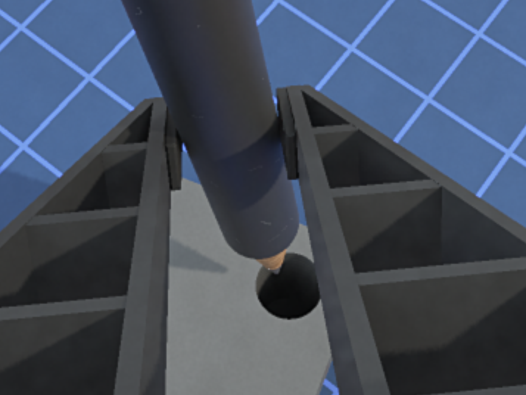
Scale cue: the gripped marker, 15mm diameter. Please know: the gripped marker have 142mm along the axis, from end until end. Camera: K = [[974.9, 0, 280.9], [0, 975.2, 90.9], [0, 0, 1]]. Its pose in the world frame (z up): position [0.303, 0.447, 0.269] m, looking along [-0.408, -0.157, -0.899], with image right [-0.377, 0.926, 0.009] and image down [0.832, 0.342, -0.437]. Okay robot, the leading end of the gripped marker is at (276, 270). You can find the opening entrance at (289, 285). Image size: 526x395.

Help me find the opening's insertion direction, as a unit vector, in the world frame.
[0.00, 0.00, -1.00]
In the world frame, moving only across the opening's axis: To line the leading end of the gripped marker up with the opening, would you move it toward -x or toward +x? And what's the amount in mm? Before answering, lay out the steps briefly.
Move to the right ≈ 3.1 mm, along [-0.38, 0.93, 0.00]
Move toward the bottom of the picture ≈ -0.2 mm, along [0.93, 0.38, 0.00]
x: 3.1 × -0.38 + -0.2 × 0.93 = -1.4 mm
Final answer: -x, 1.4 mm
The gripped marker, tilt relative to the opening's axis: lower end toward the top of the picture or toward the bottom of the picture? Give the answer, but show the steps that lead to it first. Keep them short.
Lower end at (276, 270)
50 mm back along its center line: (247, 181)
If it were straight, that would be at (277, 191)
The difference has a component of 10.4 px toward the top of the picture
At about 5.47 px/mm, that's 10.4 / 5.47 = 1.9 mm
Its top leans asin(1.9 / 50) = 2° that way, so its lower end points toward the bottom of the picture
Final answer: down
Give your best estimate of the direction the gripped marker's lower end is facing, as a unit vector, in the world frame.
[0.00, 0.11, -0.99]
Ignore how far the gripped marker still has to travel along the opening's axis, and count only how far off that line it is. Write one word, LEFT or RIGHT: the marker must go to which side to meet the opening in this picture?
RIGHT
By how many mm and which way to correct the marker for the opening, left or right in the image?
3.1 mm right
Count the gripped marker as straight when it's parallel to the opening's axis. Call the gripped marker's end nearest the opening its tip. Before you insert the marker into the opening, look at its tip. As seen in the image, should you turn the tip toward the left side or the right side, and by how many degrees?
The left side, 6 degrees
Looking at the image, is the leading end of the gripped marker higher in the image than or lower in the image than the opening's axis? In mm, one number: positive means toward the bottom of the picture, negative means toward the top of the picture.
0.2
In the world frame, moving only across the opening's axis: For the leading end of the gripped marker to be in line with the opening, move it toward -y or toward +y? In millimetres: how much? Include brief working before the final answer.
Move to the right ≈ 3.1 mm, along [-0.38, 0.93, 0.00]
Move toward the bottom of the picture ≈ -0.2 mm, along [0.93, 0.38, 0.00]
y: 3.1 × 0.93 + -0.2 × 0.38 = 2.8 mm
Final answer: +y, 2.8 mm
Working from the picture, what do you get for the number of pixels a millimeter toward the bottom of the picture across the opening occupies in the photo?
4.3
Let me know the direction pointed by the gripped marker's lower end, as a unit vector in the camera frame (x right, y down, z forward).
[0.09, 0.47, 0.88]
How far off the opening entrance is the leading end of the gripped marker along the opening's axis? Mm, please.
Unclear when looking along the axis: roughly 8 to 31 mm. A side view would settle it.
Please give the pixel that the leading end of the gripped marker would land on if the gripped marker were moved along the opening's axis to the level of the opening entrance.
(275, 286)
